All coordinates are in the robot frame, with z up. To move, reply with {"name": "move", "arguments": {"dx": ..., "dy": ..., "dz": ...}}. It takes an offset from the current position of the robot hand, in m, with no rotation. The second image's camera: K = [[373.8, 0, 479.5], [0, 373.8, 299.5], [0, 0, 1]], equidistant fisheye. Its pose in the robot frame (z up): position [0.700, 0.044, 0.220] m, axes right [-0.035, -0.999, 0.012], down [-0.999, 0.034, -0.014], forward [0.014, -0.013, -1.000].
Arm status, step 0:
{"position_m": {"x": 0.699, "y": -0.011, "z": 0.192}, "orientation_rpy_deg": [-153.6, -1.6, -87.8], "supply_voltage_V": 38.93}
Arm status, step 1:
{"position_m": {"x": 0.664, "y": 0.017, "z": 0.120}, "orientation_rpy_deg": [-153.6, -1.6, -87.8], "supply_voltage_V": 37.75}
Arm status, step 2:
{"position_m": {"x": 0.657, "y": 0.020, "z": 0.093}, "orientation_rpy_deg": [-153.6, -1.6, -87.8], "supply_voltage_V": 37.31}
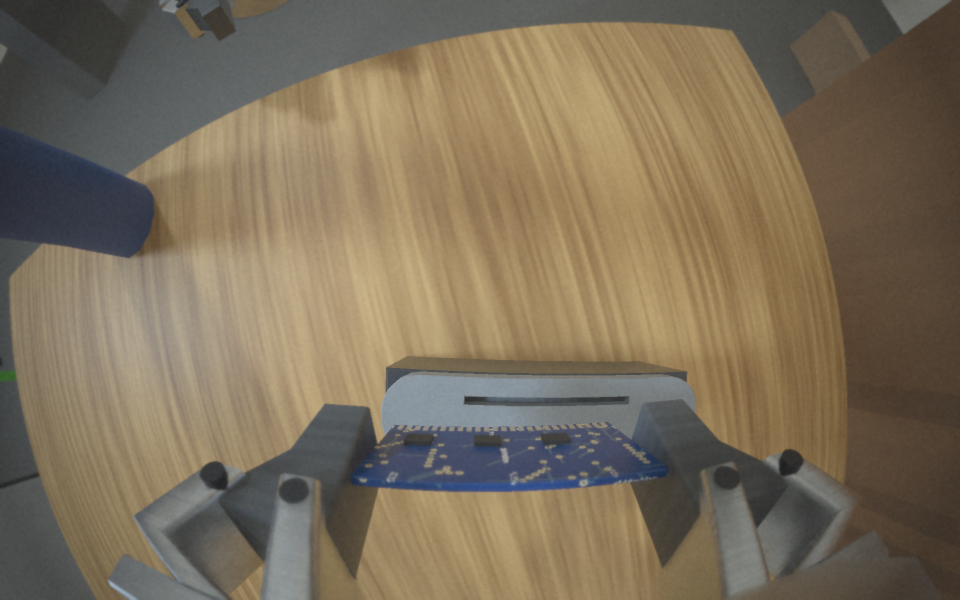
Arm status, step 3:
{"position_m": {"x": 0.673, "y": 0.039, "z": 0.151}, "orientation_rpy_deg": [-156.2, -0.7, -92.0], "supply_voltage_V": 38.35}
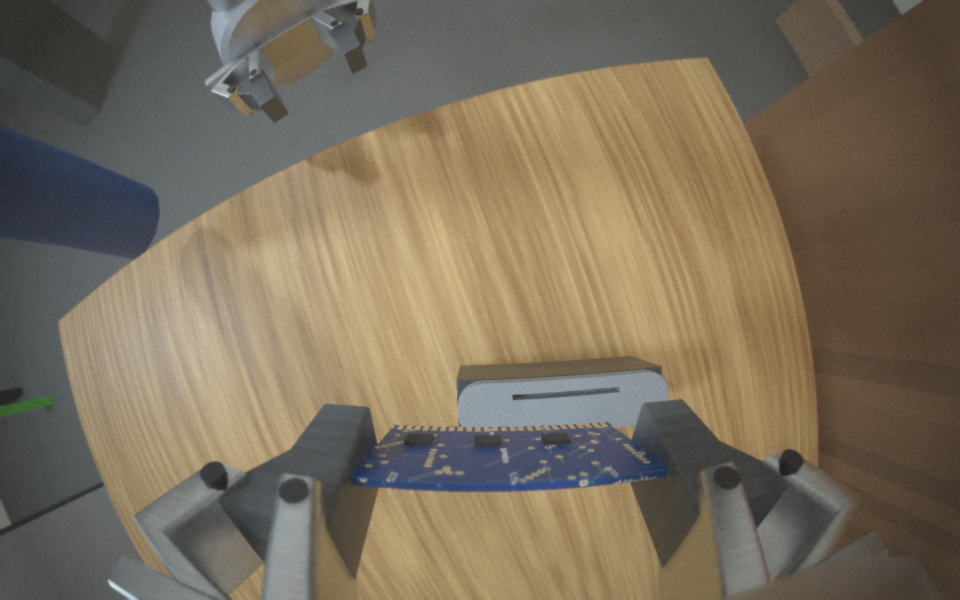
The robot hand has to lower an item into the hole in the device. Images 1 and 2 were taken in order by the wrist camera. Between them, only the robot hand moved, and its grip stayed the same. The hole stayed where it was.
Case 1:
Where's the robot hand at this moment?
{"x": 0.673, "y": 0.039, "z": 0.151}

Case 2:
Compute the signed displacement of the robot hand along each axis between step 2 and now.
{"x": 0.016, "y": 0.019, "z": 0.058}

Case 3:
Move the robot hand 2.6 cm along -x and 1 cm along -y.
{"name": "move", "arguments": {"dx": -0.026, "dy": -0.010, "dz": 0.000}}
